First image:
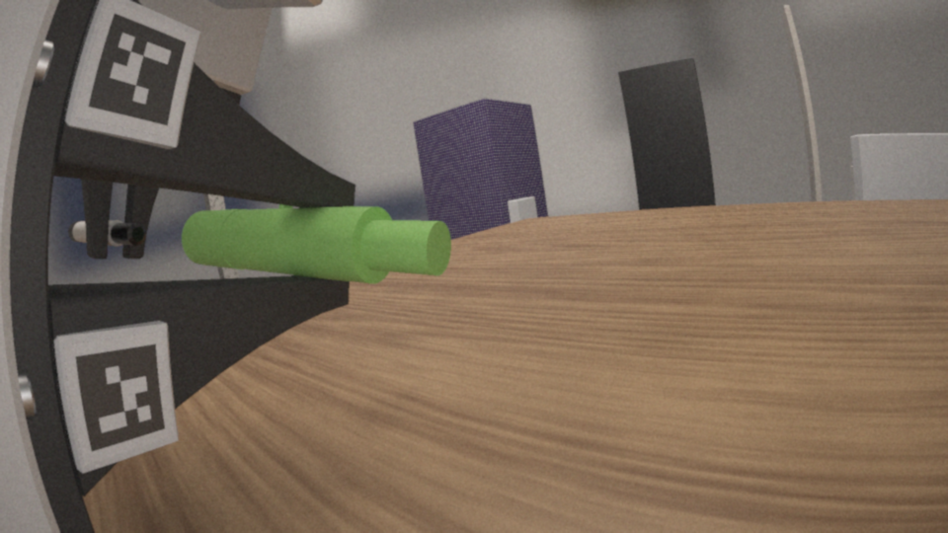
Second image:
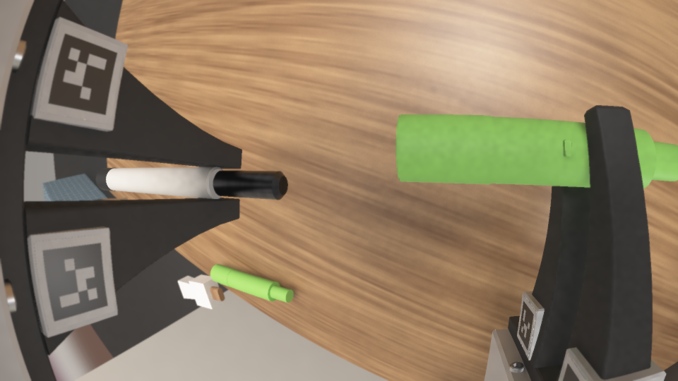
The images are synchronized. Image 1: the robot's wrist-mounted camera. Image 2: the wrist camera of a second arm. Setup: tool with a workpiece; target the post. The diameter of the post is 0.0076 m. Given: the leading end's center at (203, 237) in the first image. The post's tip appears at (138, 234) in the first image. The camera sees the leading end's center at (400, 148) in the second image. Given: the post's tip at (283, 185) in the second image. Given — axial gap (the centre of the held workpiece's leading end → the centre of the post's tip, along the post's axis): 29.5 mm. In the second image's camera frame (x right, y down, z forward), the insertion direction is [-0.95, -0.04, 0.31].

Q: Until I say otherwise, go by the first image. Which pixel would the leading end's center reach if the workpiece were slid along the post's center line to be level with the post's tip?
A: (162, 235)
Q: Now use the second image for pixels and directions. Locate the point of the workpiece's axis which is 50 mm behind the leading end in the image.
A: (599, 155)
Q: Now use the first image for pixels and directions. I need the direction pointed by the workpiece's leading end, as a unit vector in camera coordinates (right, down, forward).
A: [-0.93, -0.07, 0.37]
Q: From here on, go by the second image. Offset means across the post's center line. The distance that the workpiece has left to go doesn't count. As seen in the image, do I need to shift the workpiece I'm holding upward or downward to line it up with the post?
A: downward
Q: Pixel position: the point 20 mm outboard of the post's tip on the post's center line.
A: (358, 188)
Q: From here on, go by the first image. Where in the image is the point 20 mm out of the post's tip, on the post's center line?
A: (161, 235)
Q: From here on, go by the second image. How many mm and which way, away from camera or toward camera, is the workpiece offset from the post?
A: 0.9 mm away from the camera.
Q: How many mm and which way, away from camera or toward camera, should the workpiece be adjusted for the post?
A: 0.9 mm toward the camera.
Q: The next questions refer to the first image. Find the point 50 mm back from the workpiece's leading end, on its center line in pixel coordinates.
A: (324, 242)
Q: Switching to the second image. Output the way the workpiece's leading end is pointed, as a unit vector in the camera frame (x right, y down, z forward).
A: [-0.95, -0.03, 0.32]
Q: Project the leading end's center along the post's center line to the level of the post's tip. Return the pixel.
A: (285, 148)
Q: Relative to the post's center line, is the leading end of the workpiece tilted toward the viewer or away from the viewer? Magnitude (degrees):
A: 0 degrees
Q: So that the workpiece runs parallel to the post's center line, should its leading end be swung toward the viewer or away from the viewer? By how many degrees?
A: 0 degrees
